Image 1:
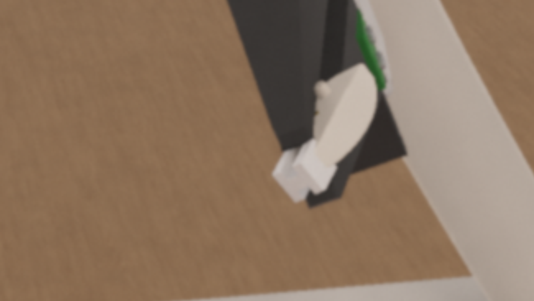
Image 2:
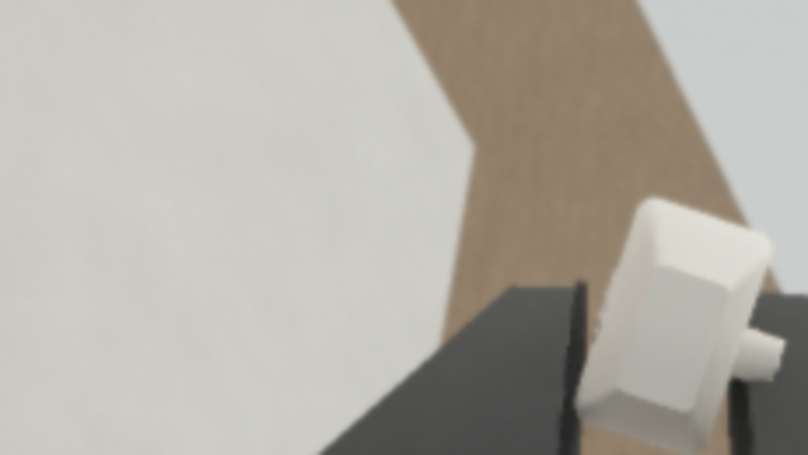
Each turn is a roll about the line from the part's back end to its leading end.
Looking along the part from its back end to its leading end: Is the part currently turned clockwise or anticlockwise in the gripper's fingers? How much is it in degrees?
17.1 deg clockwise
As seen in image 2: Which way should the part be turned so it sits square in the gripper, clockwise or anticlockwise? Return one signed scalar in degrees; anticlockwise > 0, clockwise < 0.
+17.1
